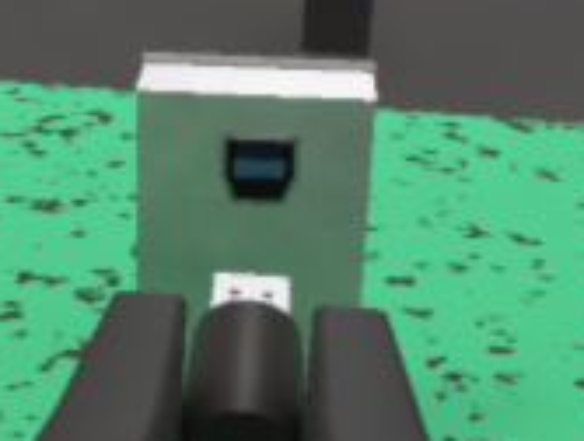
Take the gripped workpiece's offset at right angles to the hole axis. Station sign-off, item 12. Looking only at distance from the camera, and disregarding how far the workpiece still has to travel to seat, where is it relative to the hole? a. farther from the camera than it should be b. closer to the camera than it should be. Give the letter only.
a
